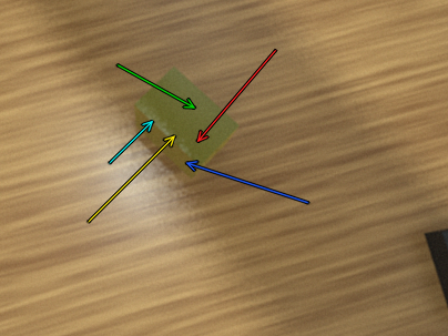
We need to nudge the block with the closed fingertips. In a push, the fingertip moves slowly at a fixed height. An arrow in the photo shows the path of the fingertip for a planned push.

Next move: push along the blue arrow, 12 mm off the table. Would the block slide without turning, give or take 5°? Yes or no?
No
